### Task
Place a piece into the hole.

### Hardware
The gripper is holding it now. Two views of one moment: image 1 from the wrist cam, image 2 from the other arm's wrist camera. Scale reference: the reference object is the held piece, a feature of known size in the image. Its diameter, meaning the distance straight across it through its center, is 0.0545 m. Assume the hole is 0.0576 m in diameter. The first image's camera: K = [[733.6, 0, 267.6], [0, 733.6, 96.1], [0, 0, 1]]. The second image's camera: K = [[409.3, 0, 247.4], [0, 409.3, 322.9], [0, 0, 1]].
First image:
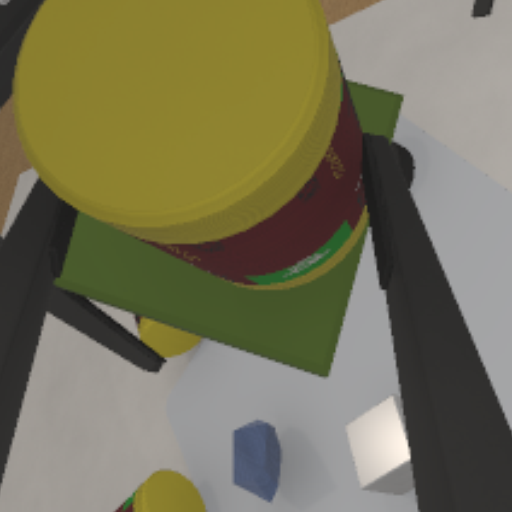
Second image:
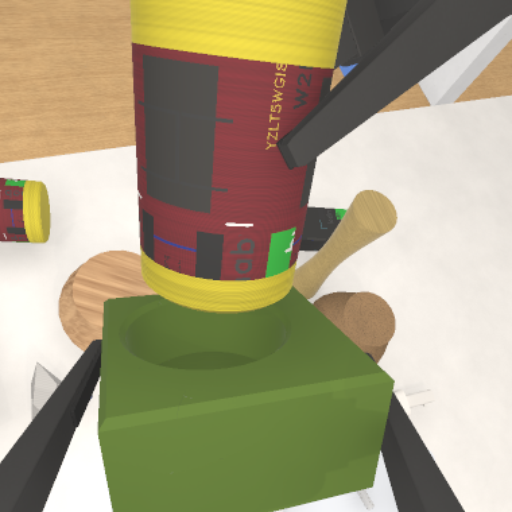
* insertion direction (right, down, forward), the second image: [-0.01, 0.90, 0.44]
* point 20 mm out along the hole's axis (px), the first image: (250, 151)
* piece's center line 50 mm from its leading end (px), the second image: (229, 126)
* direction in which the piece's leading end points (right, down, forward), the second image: [-0.11, 0.82, 0.56]
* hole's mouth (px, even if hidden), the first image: (255, 172)
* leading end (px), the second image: (218, 275)

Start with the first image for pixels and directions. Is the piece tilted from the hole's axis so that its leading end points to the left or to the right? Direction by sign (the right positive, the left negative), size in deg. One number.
9

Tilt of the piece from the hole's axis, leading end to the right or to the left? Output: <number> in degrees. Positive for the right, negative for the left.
9
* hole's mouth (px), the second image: (206, 324)

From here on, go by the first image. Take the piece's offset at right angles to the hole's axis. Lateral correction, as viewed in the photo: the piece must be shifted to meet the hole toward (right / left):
Left

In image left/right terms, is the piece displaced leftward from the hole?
No
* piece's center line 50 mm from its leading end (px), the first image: (220, 126)
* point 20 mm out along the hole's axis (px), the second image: (205, 271)
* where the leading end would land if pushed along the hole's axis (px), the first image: (274, 200)

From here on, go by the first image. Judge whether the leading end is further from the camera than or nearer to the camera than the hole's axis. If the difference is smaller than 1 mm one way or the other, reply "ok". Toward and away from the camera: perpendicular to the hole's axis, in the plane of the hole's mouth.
nearer

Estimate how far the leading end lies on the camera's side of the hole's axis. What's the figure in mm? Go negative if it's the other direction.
9.3
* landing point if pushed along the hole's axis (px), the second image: (218, 313)
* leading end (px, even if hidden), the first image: (272, 186)

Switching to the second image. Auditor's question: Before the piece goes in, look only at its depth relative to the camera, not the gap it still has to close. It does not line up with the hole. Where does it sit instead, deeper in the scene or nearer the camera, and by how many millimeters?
Deeper in the scene, 8.9 mm
